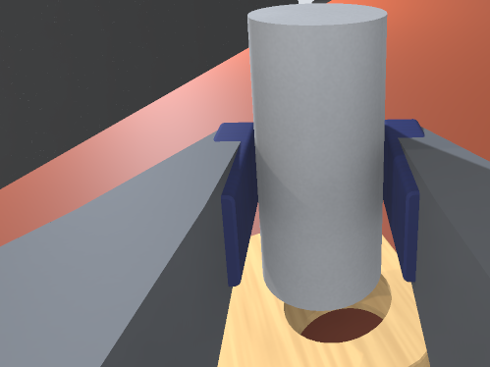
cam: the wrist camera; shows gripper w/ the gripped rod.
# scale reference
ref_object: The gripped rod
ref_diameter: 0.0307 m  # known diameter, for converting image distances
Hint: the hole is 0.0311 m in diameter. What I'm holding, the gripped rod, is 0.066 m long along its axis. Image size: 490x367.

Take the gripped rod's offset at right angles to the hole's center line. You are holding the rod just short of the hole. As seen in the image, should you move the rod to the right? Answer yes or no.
Yes

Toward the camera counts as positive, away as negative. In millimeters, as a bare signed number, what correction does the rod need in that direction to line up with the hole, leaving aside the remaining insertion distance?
-7.8

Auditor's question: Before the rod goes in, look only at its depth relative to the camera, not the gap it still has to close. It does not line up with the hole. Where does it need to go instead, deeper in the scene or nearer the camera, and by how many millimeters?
Deeper in the scene, 7.8 mm

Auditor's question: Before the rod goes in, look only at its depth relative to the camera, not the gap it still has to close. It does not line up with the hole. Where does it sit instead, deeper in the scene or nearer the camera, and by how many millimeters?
Nearer the camera, 7.8 mm

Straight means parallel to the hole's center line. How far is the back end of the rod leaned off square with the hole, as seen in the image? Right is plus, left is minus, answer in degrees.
7.0°

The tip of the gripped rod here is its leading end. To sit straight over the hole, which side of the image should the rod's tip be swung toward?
Right
